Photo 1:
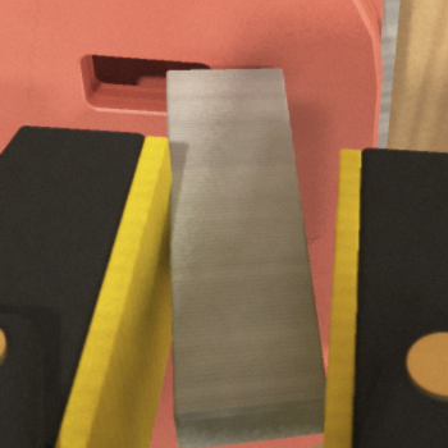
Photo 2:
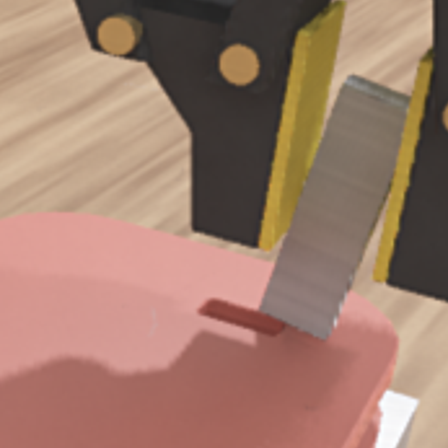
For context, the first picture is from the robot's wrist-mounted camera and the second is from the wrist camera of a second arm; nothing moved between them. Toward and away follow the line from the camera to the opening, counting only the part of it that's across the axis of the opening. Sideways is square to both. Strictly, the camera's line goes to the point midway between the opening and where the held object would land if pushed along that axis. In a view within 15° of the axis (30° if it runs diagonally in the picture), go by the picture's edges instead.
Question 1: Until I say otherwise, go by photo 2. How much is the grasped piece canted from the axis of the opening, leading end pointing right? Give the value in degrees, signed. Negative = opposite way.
-8
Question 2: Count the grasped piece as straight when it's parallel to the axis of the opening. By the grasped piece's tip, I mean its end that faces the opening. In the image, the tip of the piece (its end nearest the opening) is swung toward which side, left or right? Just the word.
left
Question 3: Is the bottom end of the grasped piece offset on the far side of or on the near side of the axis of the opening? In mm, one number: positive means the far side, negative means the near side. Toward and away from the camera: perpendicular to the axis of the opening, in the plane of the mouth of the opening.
0
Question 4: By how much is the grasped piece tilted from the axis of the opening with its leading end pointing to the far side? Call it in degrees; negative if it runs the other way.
6
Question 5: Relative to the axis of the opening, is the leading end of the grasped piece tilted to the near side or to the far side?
Far side
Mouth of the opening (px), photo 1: (148, 87)
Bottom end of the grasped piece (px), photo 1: (225, 85)
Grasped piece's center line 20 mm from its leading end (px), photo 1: (240, 262)
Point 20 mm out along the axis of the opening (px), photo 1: (98, 248)
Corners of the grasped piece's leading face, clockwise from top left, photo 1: (165, 67), (282, 65), (282, 102), (169, 105)
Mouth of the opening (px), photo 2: (241, 316)
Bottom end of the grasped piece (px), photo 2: (295, 319)
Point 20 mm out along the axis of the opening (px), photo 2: (267, 175)
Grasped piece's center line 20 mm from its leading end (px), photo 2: (345, 191)
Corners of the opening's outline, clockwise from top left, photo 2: (209, 296), (288, 319), (275, 336), (195, 312)
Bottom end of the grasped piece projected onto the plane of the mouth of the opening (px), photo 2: (294, 326)
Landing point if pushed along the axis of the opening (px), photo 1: (227, 79)
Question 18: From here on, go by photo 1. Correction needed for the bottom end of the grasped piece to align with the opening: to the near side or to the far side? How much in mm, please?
3 mm to the far side
